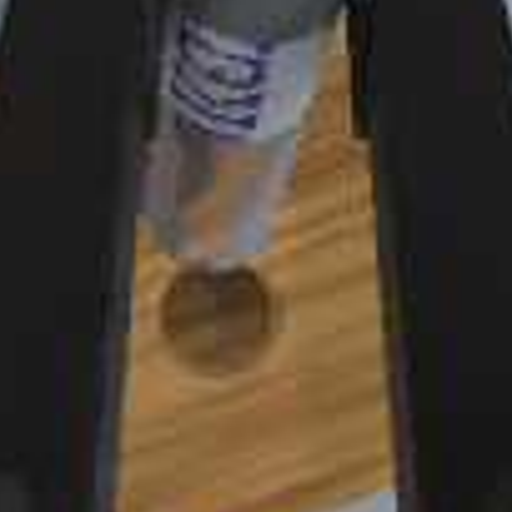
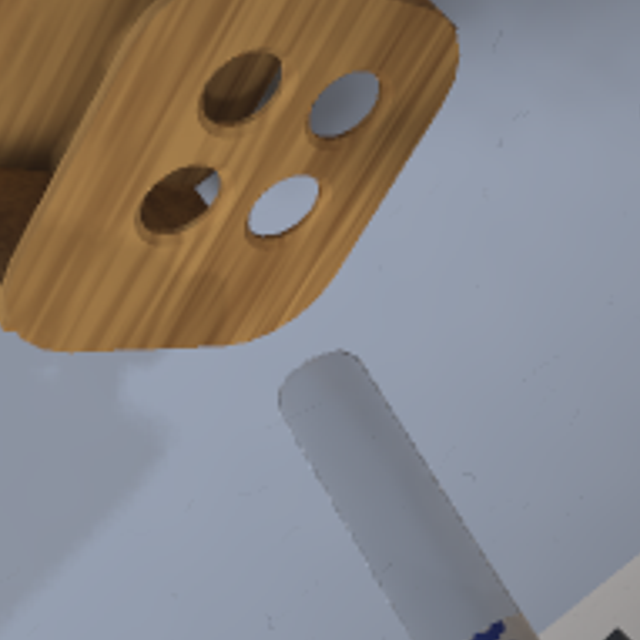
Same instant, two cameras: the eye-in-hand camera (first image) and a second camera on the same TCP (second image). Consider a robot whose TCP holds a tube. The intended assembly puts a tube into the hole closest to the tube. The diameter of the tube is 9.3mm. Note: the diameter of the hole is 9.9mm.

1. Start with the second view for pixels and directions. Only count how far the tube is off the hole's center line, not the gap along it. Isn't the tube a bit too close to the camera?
No
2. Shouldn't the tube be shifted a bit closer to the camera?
Yes
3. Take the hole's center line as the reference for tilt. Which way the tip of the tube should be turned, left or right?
It should be turned to the left.
